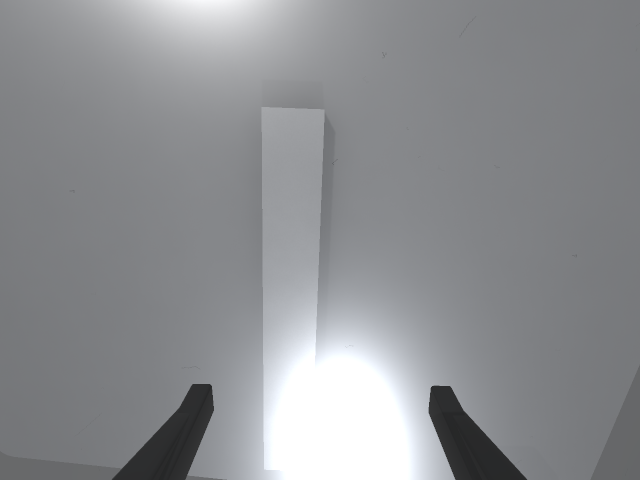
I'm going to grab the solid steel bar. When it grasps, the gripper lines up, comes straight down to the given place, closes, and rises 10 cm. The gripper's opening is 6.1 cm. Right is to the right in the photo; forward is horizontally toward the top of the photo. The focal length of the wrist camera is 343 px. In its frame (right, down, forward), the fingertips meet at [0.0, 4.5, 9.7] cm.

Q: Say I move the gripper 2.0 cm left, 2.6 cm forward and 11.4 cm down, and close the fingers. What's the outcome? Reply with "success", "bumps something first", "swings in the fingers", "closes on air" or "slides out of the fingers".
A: swings in the fingers

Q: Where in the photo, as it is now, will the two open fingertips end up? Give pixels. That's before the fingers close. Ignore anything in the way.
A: [235, 221] and [340, 222]
